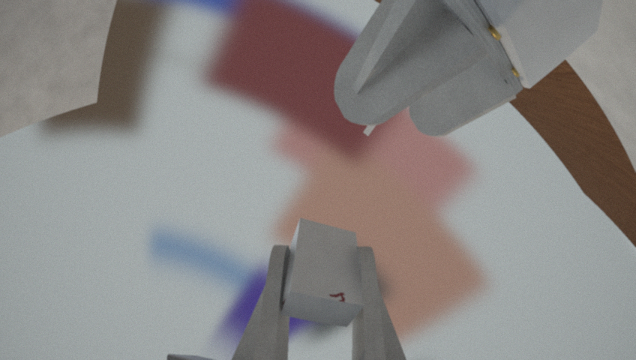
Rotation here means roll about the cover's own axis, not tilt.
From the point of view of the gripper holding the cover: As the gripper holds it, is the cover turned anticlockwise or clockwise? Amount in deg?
18° clockwise
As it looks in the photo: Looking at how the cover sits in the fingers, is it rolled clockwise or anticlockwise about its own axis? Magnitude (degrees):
18° clockwise
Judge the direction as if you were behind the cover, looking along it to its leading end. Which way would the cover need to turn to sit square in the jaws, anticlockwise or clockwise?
anticlockwise
